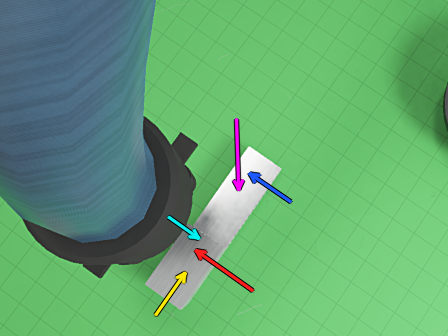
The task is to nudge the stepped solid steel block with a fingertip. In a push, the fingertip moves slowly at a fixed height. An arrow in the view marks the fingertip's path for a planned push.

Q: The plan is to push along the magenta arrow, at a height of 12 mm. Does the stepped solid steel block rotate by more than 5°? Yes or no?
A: Yes
